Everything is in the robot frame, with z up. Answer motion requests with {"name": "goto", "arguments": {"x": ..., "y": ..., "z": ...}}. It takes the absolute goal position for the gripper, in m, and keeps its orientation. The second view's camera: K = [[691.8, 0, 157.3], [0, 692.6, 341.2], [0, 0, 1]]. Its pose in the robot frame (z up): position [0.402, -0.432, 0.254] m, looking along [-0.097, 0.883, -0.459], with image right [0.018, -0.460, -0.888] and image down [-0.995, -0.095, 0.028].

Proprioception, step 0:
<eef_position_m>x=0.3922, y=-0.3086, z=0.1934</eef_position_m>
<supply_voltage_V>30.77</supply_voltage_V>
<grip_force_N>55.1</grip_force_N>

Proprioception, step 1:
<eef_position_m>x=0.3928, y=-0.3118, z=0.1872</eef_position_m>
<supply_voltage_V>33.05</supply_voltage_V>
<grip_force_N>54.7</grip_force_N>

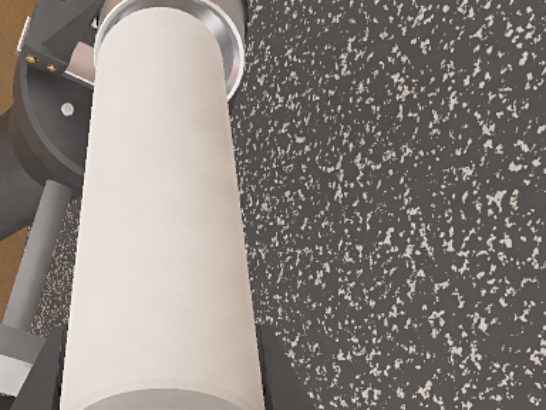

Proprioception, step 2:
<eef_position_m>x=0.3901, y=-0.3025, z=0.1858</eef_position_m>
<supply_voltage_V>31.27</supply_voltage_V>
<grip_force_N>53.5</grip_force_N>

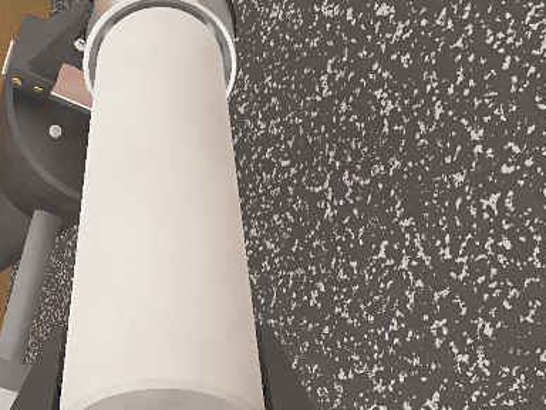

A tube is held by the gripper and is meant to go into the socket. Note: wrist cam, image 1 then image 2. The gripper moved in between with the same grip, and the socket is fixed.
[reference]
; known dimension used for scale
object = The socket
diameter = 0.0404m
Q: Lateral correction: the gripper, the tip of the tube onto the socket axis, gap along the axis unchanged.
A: {"name": "goto", "arguments": {"x": 0.3901, "y": -0.3025, "z": 0.1857}}
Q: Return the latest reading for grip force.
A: 53.5 N
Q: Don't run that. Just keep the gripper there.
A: {"name": "goto", "arguments": {"x": 0.3901, "y": -0.3025, "z": 0.1858}}
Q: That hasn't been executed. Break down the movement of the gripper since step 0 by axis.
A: x=-0.0021, y=0.0061, z=-0.0076
